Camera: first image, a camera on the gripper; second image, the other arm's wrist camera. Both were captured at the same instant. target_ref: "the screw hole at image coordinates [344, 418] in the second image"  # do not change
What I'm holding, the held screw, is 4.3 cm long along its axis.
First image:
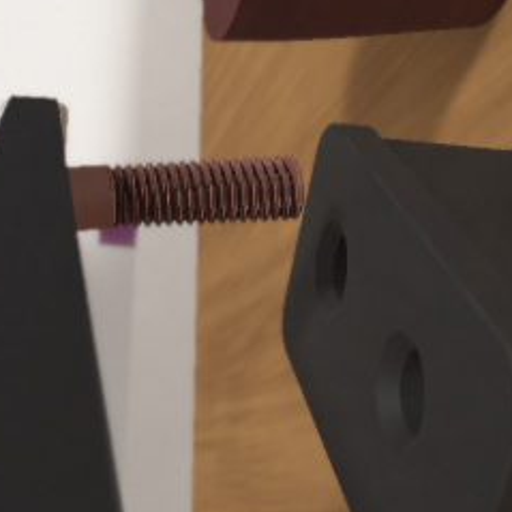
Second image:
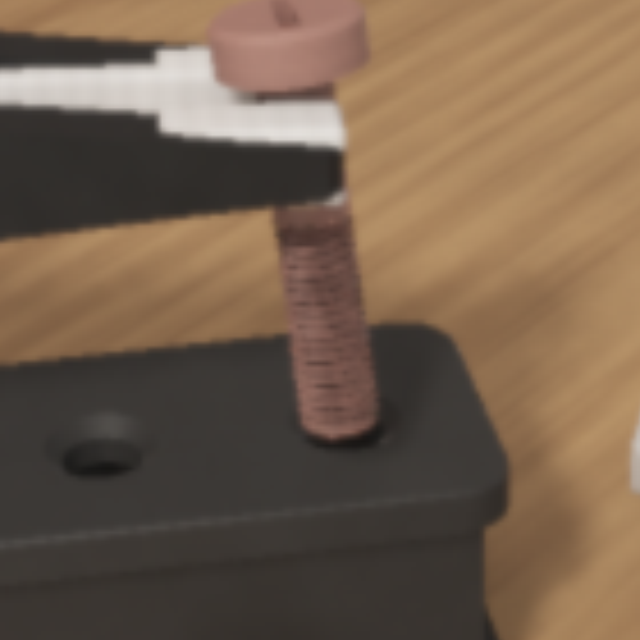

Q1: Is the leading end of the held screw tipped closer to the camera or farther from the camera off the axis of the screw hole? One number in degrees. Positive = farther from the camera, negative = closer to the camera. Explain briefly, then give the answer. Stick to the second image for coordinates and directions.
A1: Leading end at [340, 419]
30 mm back along its center line: [302, 142]
If it were straight, that would be at [331, 153]
The difference has a component of 14.6 px farther from the camera
At about 4.55 px/mm, that's 14.6 / 4.55 = 3.2 mm
Its rear end leans asin(3.2 / 30) = 6° that way, so its leading end points closer to the camera
Answer: -6
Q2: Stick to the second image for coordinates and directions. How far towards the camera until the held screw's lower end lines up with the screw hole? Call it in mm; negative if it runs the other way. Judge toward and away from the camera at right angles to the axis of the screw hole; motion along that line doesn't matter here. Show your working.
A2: The second image: leading end at [340, 419], screw hole at [344, 418]
The first image: leading end at [294, 187], screw hole at [330, 267]
Let g be the gap along the axis, d the offset away from the second image's camera, and s the offset to the right in the second image
s ≈ -0.4 mm
In the second image it looks -0.1 mm out along the axis: 0.84 g + 0.54 d = -0.1
In the first image it looks -9.1 mm across the axis (down is positive): 0.81 d - 0.59 s = -9.1
Solving: g = 7.3 mm, d = -11.5 mm
Answer: -11.5
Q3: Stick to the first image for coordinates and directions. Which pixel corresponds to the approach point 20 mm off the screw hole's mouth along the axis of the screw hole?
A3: [174, 253]
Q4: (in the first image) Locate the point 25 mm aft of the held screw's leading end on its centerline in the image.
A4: [87, 197]
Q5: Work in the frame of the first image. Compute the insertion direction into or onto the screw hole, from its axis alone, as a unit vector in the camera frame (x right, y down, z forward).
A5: [0.99, 0.09, 0.05]
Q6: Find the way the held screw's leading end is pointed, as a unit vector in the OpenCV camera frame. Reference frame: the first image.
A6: [1.00, -0.05, 0.07]
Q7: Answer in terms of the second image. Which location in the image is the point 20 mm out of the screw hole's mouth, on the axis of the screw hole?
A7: [339, 254]
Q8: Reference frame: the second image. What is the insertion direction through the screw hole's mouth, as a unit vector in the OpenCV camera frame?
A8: [0.07, 0.91, 0.41]
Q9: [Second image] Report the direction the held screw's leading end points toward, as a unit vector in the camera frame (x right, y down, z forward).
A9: [0.16, 0.94, 0.30]
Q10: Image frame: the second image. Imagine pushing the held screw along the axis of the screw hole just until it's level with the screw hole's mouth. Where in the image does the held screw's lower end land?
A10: [342, 480]
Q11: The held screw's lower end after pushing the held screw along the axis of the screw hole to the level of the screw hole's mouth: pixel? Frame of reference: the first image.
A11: [354, 193]
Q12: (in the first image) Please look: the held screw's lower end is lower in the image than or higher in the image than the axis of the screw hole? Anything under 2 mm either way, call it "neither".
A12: Higher
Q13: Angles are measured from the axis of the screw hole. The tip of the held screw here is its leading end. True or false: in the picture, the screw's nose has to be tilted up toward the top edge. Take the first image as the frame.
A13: False
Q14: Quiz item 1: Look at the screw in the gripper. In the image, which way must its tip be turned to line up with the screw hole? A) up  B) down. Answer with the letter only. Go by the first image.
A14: B
